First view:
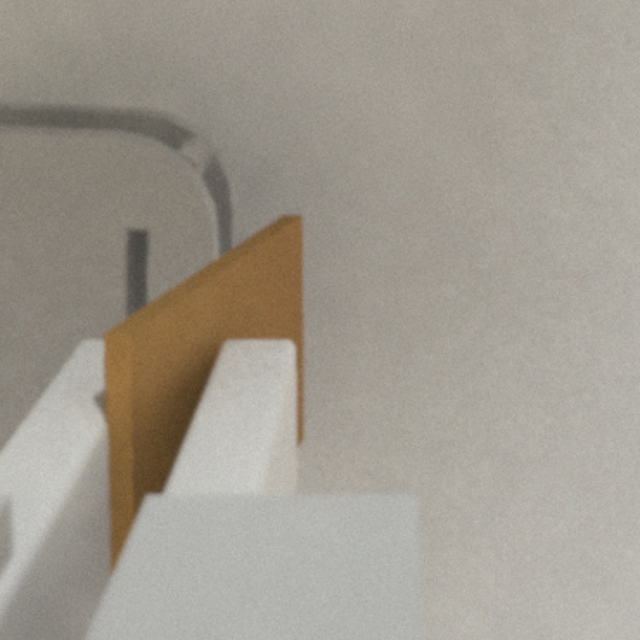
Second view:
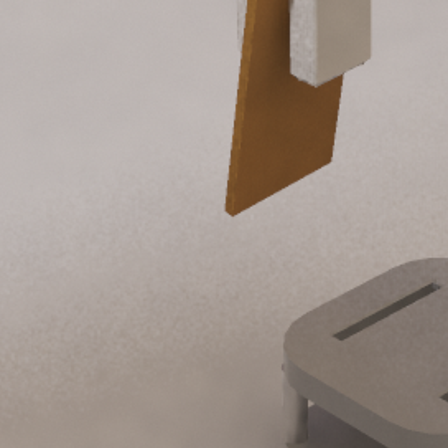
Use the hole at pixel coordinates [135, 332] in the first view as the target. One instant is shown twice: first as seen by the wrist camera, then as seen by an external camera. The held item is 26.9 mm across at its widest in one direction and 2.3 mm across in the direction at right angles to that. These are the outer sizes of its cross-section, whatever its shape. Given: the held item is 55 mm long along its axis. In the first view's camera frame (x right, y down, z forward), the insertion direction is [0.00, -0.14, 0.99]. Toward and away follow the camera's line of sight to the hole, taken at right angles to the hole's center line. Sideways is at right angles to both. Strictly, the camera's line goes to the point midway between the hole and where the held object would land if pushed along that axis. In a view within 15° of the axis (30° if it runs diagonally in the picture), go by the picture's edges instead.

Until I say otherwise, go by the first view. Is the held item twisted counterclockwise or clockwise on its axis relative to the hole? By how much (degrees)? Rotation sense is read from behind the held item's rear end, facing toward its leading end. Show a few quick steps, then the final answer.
Across its leading end, its midline runs from (285, 327) to (303, 328)
Matched to the hole, that would run from (285, 326) to (303, 328)
So it's rolled about 2° counterclockwise
Answer: 2 degrees counterclockwise
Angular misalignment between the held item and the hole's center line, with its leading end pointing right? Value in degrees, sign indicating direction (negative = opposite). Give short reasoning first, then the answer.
Leading end at (294, 327)
50 mm back along its center line: (142, 473)
If it were straight, that would be at (253, 493)
The difference has a component of 108.9 px left
At about 11.82 px/mm, that's 108.9 / 11.82 = 9.2 mm
Its rear end leans asin(9.2 / 50) = 11° that way, so its leading end points right
Answer: 11
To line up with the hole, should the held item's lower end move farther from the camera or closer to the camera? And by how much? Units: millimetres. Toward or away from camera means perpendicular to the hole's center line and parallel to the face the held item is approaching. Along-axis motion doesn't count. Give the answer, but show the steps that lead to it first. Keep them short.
The first view: leading end at (294, 327), hole at (135, 332)
The second view: leading end at (278, 187), hole at (387, 309)
Let g be the gap along the axis, d the offset away from the first view's camera, and s the offset to the right in the first view
s ≈ 17.8 mm
In the first view it looks -9.8 mm out along the axis: 0.32 g + 0.94 d - 0.13 s = -9.8
In the second view it looks 23.4 mm out along the axis: 0.84 g + 0.21 d + 0.5 s = 23.4
Solving: g = 21.0 mm, d = -15.1 mm
Answer: 15.1 mm farther
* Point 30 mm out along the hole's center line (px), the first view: (89, 407)
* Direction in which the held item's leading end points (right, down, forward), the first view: [0.19, -0.11, 0.98]
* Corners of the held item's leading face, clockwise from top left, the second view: (224, 211), (323, 157), (331, 163), (232, 217)
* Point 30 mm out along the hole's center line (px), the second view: (388, 174)
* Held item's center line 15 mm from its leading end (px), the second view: (286, 125)
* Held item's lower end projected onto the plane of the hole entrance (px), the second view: (280, 280)
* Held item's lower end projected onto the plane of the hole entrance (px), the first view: (305, 282)
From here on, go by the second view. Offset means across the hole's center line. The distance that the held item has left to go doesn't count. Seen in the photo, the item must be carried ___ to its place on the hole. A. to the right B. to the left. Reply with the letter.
A
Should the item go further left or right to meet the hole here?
right
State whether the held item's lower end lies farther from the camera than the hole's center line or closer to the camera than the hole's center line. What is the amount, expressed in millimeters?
10.9 mm farther
